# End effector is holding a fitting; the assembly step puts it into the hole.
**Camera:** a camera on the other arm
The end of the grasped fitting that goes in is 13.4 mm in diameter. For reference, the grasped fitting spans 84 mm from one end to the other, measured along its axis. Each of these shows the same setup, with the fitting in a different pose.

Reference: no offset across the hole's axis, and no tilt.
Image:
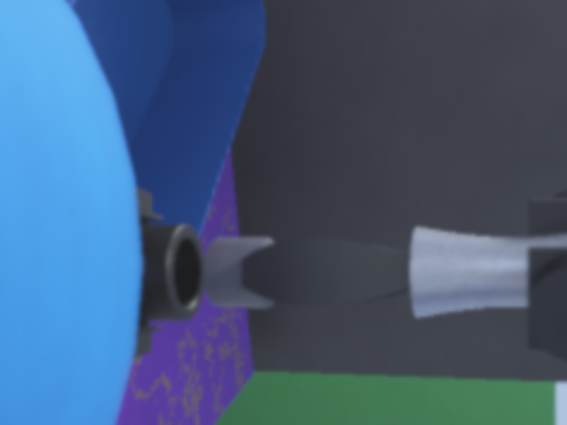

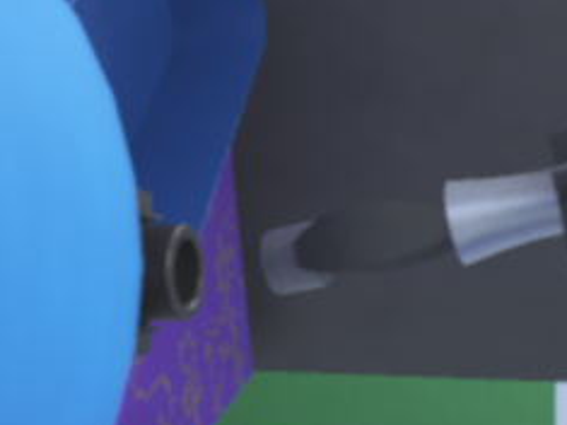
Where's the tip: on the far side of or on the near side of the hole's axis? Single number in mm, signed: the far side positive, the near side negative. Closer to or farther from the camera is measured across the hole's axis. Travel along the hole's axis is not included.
+15.2

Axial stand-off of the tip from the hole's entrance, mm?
12.9 mm

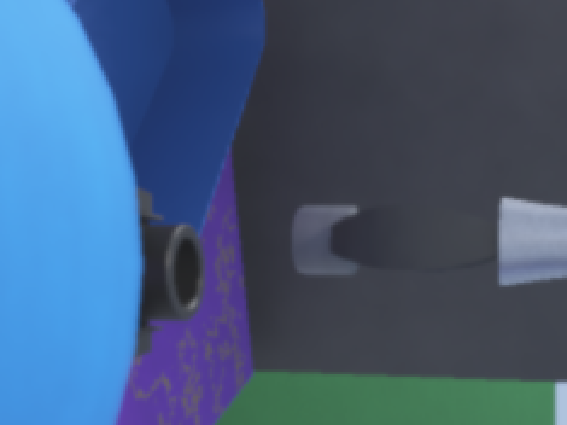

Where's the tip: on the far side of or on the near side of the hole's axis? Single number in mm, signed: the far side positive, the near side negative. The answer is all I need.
+9.9

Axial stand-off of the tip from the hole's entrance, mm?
20.4 mm

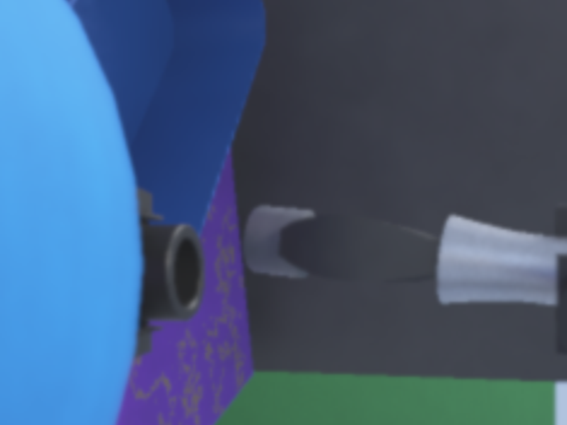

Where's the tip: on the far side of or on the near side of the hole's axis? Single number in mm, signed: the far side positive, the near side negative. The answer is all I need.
+9.9

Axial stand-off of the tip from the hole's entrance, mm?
11.1 mm

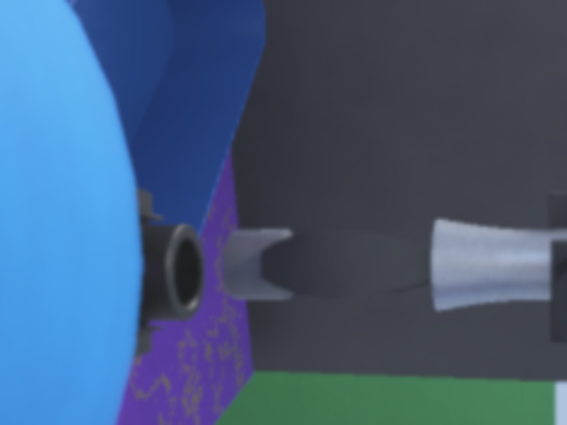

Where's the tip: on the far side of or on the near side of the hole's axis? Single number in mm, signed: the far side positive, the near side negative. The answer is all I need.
+0.5

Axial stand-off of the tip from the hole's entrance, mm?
9.5 mm

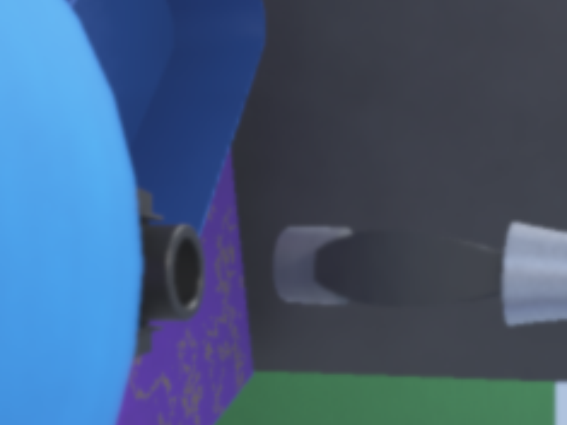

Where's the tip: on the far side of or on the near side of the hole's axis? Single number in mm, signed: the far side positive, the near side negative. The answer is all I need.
-9.2

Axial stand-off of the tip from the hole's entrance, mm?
23.2 mm
